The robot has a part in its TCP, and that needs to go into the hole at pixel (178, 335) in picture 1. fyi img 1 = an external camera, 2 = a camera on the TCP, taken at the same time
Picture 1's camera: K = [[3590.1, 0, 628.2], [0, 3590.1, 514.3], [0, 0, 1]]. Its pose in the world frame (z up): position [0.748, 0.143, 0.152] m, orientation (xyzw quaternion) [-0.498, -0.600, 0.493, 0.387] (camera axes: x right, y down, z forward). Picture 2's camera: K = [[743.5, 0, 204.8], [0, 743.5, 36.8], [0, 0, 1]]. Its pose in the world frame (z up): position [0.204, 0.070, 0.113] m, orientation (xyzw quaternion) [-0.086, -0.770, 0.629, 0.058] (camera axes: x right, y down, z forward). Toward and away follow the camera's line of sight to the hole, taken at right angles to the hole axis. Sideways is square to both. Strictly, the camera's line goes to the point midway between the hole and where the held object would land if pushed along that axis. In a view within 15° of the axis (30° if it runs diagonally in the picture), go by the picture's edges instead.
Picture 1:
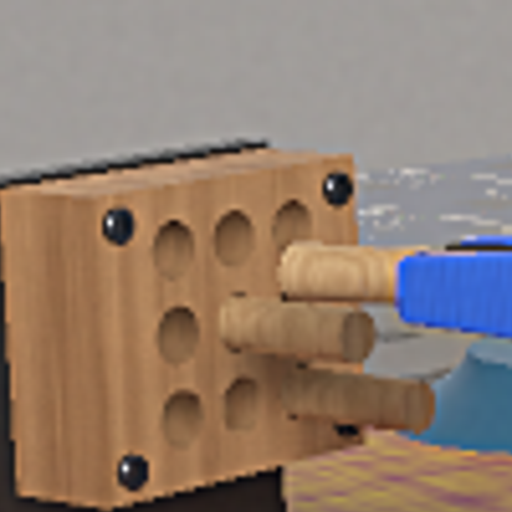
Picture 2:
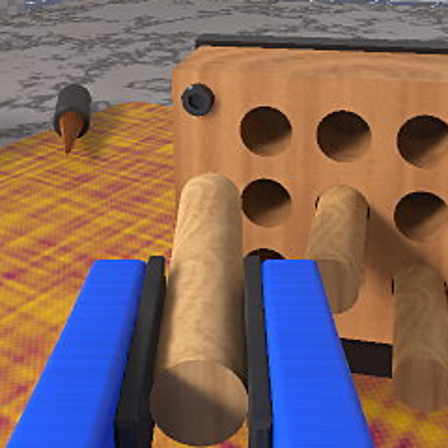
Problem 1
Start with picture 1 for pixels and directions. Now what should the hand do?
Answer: Swing the part's rear end 2° down in the image and 12° closer to the camera, pivoting on its tip. Move the part 12.8 mm down in the image and 6.0 mm farther from the camera. Then guide it straight in.
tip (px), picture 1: (294, 271)
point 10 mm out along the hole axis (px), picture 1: (219, 340)
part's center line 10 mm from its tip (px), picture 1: (346, 274)
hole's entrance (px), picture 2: (266, 203)
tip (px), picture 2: (210, 201)
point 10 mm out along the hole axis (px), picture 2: (256, 225)
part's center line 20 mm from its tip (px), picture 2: (206, 267)
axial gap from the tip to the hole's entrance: 31.4 mm
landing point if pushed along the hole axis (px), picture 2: (250, 135)
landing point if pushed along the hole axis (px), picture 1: (160, 258)
